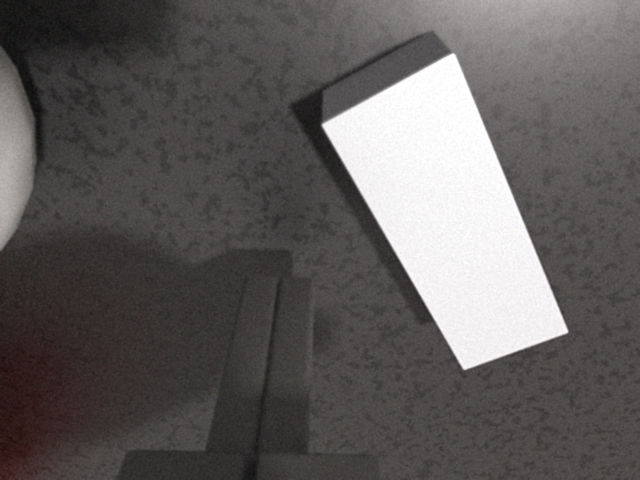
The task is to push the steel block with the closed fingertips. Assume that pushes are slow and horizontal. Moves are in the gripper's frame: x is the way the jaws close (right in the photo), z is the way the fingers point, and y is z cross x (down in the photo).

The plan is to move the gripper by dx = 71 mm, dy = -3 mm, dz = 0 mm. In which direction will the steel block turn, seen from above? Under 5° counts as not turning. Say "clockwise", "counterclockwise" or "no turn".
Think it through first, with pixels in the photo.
The push goes from (279, 296) to (571, 294).
In the photo, it goes mostly right.
The center of mass is at (449, 215). Projected to the push's height, it's at (454, 227).
The push's line passes below the center of mass.
Pushing right, below the center of mass, turns it counterclockwise.
Answer: counterclockwise

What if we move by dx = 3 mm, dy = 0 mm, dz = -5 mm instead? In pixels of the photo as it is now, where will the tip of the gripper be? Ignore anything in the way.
(291, 309)

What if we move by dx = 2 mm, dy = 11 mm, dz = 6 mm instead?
(288, 315)

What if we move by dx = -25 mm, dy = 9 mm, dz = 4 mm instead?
(186, 313)

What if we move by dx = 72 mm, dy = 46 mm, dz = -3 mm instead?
(532, 434)
